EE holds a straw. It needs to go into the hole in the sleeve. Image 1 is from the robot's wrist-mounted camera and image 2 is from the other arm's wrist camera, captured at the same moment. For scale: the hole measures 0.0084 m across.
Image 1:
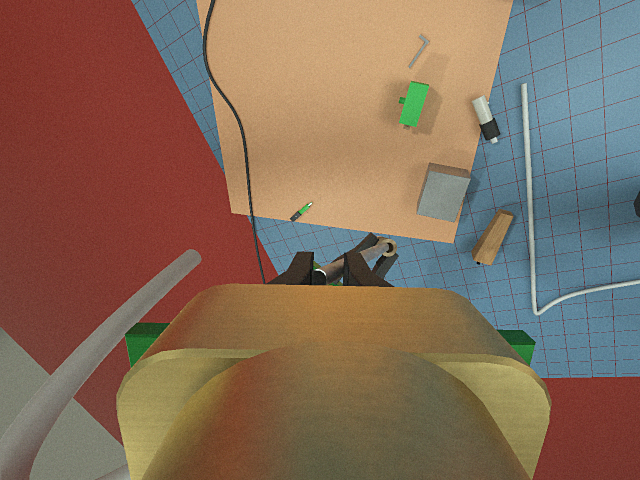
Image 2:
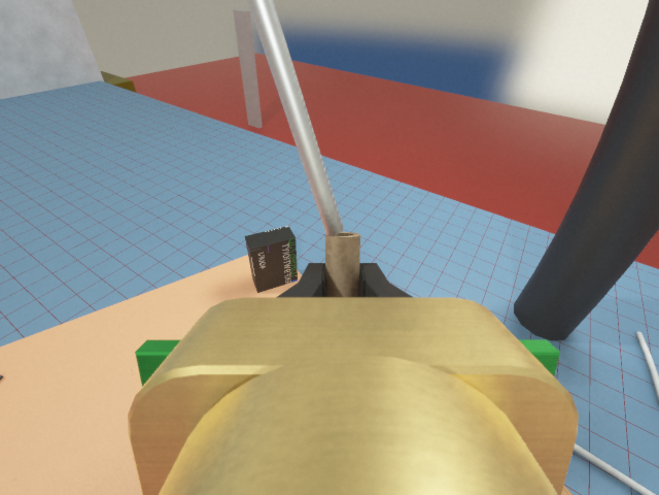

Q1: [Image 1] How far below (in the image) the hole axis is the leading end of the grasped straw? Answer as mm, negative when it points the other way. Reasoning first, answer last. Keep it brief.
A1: Tip at (384, 247), hole at (388, 247)
Gap along the axis ≈ 1.5 mm
Pushed straight in, it lands at (383, 246)
Its miss has a component of 0.7 px toward the top of the picture
Scale that way ≈ 1.25 px/mm
Offset = 0.7 / 1.25 = 0.6 mm
Answer: -0.6
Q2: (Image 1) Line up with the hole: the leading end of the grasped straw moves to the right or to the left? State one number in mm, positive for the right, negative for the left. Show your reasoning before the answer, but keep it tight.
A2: Tip at (384, 247), hole at (388, 247)
Gap along the axis ≈ 1.5 mm
Pushed straight in, it lands at (383, 246)
Its miss has a component of 4.4 px to the left
Scale that way ≈ 1.26 px/mm
Offset = 4.4 / 1.26 = 3.5 mm
Answer: +3.5
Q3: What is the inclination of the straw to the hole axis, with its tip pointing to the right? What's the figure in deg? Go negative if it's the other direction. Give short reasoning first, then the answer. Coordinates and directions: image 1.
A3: Tip at (384, 247)
50 mm back along its center line: (370, 253)
If it were straight, that would be at (400, 254)
The difference has a component of 29.1 px to the left
At about 1.58 px/mm, that's 29.1 / 1.58 = 18.4 mm
Its tail end leans asin(18.4 / 50) = 22° that way, so its tip points to the right
Answer: +22
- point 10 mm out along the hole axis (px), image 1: (391, 248)
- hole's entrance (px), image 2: (342, 234)
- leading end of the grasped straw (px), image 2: (335, 231)
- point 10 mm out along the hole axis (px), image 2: (342, 209)
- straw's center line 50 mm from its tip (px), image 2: (291, 98)
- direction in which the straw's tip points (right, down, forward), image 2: [0.29, 0.88, 0.39]
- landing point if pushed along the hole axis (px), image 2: (335, 235)
